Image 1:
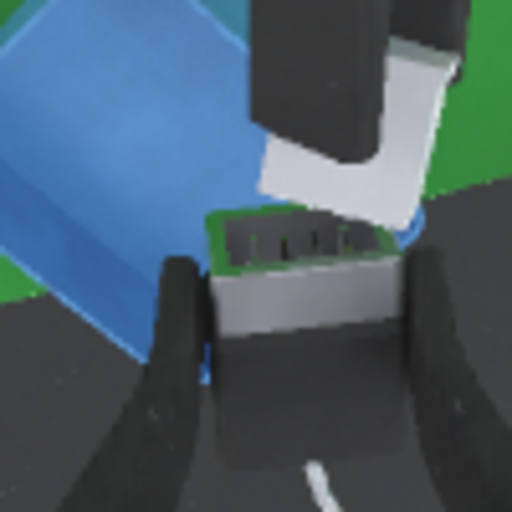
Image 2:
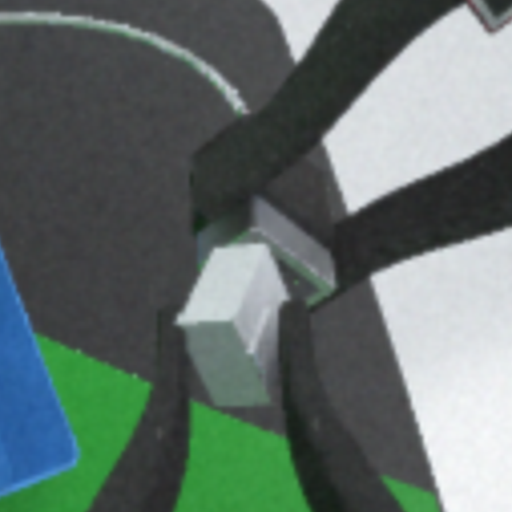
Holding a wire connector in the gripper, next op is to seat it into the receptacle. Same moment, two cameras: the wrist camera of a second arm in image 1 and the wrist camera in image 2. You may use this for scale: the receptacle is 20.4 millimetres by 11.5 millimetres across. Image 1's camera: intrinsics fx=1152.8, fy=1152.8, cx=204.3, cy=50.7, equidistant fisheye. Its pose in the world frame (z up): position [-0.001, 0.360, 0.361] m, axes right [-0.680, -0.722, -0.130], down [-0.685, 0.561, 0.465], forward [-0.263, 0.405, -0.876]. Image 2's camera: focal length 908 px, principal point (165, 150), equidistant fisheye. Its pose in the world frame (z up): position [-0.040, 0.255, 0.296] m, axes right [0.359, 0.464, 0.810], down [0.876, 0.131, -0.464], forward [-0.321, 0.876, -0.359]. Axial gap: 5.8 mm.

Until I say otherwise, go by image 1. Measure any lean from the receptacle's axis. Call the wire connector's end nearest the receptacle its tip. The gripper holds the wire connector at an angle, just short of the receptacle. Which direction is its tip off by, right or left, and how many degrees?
Left, 13 degrees
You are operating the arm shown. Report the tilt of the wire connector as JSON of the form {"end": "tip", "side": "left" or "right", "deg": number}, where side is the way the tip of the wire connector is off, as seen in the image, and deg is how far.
{"end": "tip", "side": "left", "deg": 13}
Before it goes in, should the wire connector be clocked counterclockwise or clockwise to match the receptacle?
counterclockwise
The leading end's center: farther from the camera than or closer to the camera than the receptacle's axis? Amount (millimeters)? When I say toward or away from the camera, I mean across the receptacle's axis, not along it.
closer, 1 mm
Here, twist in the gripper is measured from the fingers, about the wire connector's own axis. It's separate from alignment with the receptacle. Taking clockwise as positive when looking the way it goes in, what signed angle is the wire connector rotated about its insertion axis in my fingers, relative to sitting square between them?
-19°
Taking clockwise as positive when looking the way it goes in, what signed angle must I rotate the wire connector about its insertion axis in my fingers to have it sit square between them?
19°
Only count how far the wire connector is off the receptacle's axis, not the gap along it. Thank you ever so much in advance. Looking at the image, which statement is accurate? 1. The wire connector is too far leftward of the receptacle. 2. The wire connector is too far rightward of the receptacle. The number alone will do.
2
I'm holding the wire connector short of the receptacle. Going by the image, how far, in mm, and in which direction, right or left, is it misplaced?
5 mm, right
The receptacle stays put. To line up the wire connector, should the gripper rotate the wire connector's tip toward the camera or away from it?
Rotate the tip 13° away from the camera.
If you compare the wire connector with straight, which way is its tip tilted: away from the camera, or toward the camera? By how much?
Toward the camera, 13 degrees
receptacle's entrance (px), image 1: (300, 234)
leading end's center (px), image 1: (339, 200)
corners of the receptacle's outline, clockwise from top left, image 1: (222, 218), (366, 203), (381, 250), (228, 266)
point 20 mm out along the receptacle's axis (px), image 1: (293, 105)
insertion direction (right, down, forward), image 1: [0.08, 0.90, 0.43]
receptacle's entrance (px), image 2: (268, 279)
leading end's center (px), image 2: (257, 284)
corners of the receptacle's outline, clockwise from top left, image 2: (212, 269), (254, 239), (321, 289), (280, 316)
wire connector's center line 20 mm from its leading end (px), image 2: (227, 357)
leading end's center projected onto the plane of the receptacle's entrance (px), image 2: (255, 263)
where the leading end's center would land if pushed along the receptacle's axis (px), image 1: (340, 235)
